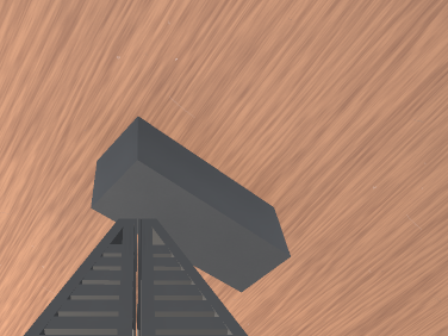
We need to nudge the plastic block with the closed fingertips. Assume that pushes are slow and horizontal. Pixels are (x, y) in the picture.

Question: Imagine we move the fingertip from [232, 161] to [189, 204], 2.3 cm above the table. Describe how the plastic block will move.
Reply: It slides, and turns counterclockwise by about 20° (seen from above).
